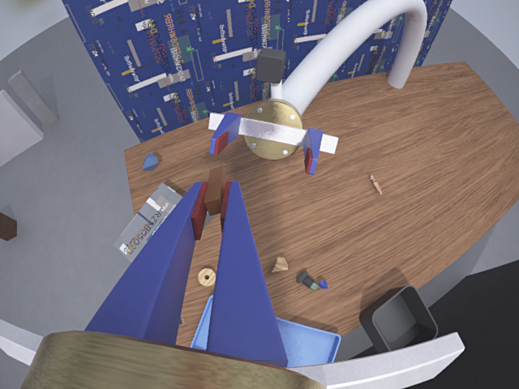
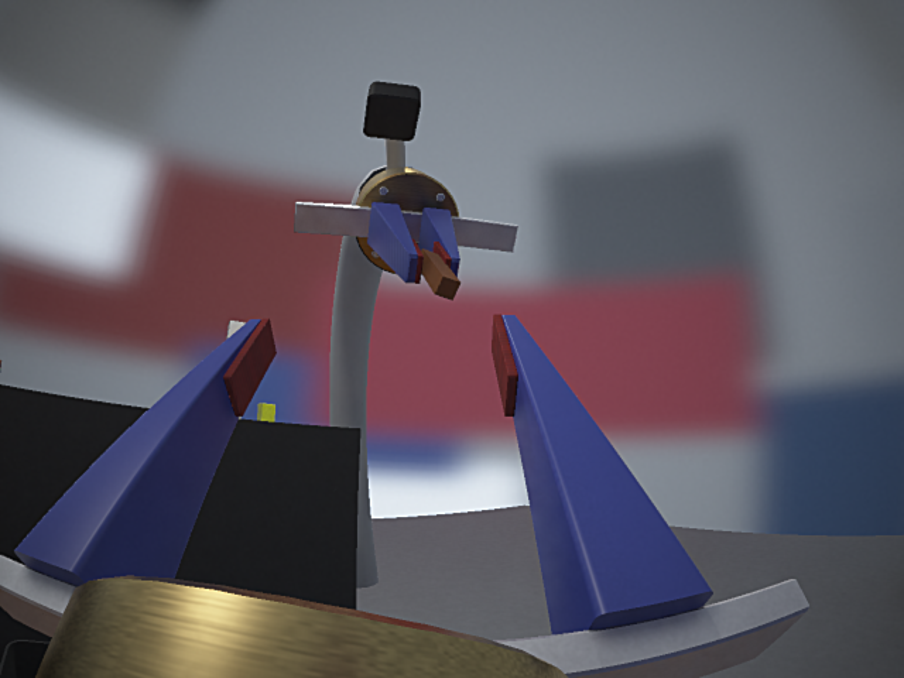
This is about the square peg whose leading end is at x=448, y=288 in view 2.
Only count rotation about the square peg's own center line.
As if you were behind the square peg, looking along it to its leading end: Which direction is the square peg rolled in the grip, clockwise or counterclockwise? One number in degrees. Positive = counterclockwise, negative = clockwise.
16
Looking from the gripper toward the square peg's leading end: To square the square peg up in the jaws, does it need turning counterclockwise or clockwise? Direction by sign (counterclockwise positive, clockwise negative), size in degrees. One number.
-16
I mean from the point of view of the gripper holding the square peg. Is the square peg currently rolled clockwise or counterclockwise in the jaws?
Counterclockwise
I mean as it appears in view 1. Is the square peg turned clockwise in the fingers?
No
